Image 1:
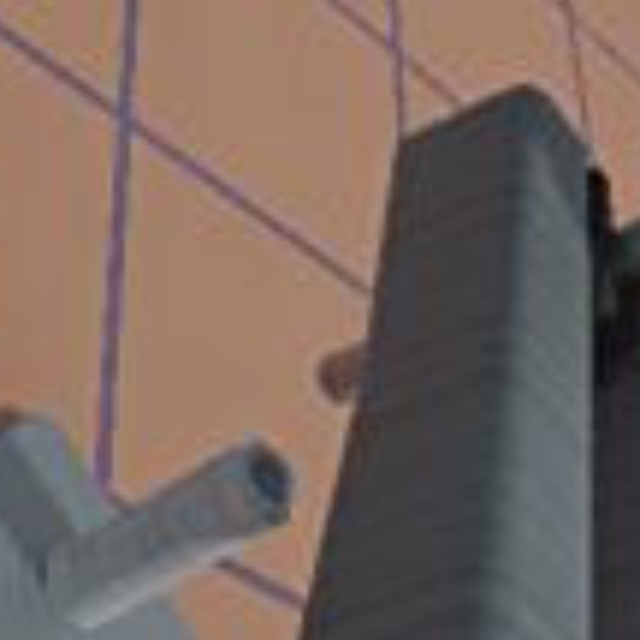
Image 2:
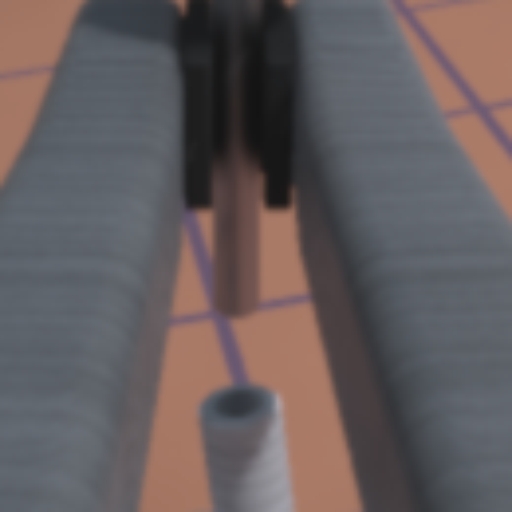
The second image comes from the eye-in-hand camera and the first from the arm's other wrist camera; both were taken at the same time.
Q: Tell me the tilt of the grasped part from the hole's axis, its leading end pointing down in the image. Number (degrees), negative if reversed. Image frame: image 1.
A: -6
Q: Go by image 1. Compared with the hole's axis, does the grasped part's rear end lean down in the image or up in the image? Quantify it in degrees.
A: Down, 6°
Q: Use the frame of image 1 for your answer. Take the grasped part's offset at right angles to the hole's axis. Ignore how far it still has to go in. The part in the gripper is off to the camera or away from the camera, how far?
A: Away from the camera, 6.6 mm.
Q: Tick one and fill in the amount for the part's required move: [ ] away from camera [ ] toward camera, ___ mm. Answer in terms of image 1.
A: Toward camera, 6.6 mm
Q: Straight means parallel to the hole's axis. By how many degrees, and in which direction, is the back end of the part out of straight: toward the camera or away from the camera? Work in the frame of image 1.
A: 3°, away from the camera
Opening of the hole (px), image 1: (269, 479)
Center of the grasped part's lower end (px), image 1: (327, 384)
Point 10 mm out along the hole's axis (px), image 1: (361, 427)
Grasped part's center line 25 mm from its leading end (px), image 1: (584, 273)
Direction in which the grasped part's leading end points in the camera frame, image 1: [-0.86, 0.37, 0.35]
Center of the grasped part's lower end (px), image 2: (235, 311)
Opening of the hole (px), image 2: (238, 403)
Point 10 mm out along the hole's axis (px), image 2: (225, 309)
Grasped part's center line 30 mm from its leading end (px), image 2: (236, 10)
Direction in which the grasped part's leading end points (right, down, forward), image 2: [0.00, 0.96, 0.28]
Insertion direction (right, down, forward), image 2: [0.12, 0.96, 0.27]
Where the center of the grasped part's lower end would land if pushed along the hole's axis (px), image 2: (241, 358)
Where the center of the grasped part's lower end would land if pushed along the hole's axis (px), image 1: (281, 410)
